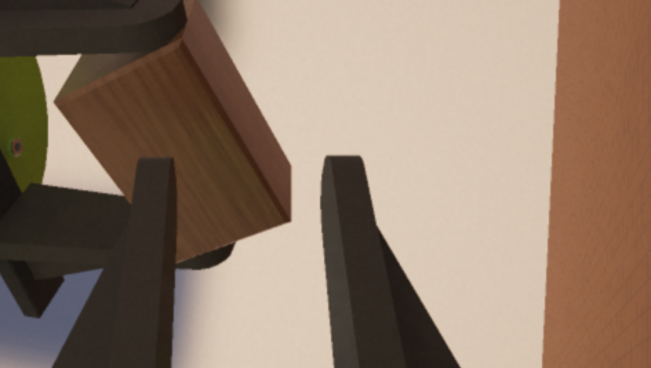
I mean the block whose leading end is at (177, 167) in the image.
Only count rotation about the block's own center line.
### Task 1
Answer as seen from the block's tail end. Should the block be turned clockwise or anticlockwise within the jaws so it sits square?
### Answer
anticlockwise
